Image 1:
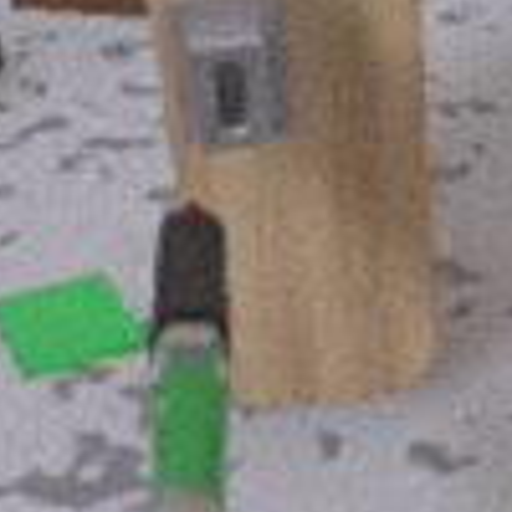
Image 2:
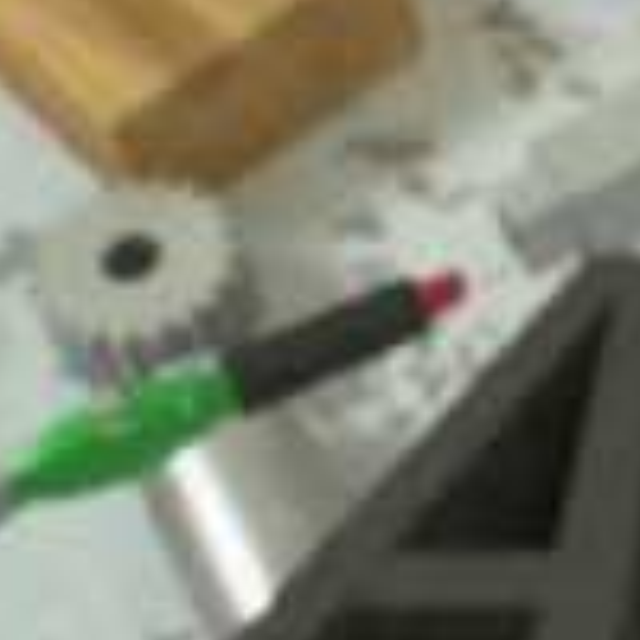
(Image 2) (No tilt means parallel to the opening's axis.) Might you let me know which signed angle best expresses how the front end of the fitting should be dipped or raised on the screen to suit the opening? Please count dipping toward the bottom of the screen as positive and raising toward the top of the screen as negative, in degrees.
-5°

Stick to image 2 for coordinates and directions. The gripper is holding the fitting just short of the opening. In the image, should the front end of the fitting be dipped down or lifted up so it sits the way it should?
up

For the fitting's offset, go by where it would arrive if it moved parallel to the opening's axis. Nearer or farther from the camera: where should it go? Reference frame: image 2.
nearer

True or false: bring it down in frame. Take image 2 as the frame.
False

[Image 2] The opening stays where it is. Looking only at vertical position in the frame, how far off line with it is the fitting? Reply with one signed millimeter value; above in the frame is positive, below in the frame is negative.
-2.5 mm

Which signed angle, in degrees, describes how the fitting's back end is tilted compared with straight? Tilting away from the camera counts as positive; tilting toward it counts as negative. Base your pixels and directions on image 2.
-7°

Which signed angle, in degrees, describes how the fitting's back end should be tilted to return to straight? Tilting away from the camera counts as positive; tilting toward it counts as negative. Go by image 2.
+7°

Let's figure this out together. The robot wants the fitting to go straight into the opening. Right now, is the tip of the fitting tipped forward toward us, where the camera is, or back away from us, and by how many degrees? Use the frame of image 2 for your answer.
Back away from us, 7 degrees.
